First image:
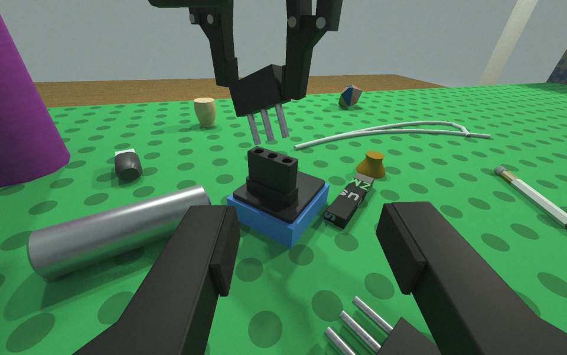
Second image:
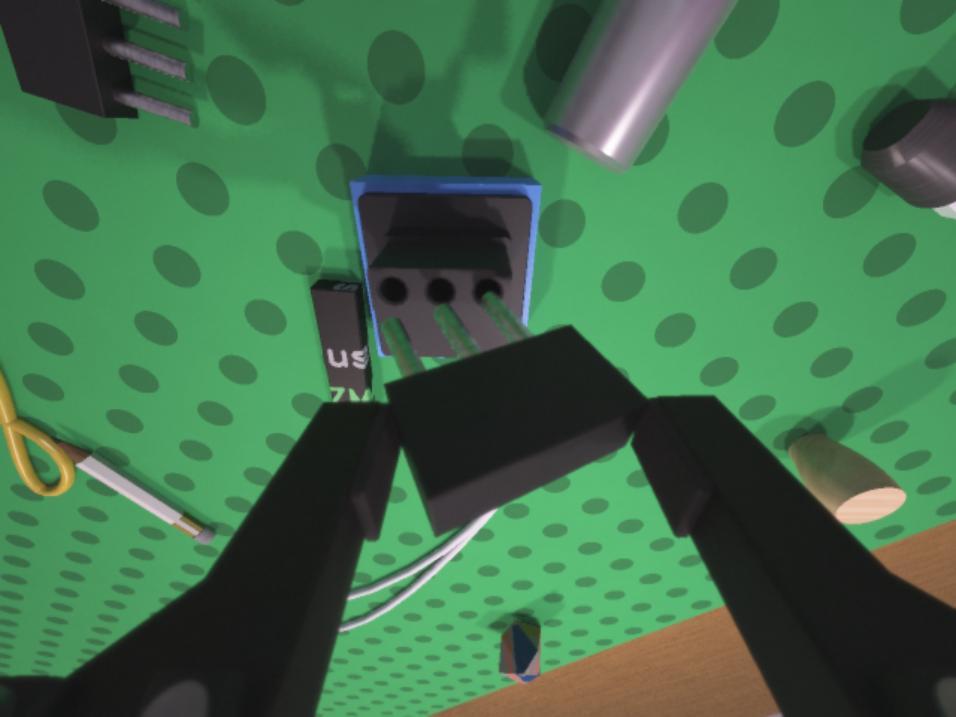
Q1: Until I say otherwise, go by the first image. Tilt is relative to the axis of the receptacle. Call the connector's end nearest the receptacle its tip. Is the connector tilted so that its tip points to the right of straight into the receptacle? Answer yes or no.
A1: yes
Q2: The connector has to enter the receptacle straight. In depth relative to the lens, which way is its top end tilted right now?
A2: Away from the lens
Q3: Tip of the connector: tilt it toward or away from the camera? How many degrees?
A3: Away, 23.9°
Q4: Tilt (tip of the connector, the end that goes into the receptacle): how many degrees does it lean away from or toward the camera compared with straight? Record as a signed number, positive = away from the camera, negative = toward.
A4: -23.9°
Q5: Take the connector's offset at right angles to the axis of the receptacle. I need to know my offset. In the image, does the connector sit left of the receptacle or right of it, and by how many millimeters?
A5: Left of it, 0.6 mm
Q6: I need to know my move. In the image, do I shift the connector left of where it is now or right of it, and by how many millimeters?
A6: Right of it, 0.6 mm
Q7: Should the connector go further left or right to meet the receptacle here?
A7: right
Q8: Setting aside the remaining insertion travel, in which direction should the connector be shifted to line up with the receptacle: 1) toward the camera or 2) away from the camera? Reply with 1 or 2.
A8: 1
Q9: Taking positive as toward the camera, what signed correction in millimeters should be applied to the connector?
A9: +1.6 mm
